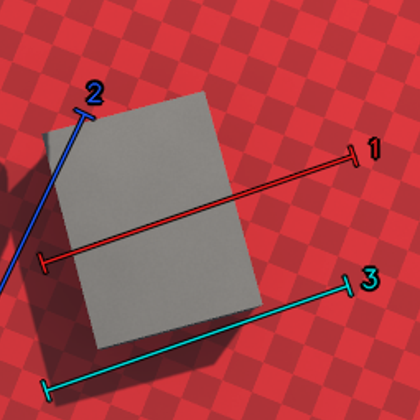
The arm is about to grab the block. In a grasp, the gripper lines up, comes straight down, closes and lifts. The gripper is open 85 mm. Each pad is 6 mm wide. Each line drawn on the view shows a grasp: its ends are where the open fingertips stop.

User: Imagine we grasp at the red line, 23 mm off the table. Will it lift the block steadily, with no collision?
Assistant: Yes.
